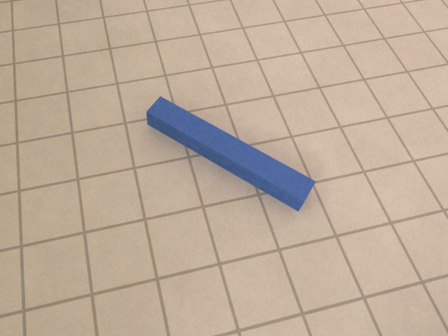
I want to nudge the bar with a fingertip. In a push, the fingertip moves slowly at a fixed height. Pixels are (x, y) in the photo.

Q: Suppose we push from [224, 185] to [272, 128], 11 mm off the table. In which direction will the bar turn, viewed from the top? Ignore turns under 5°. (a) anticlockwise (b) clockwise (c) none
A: a
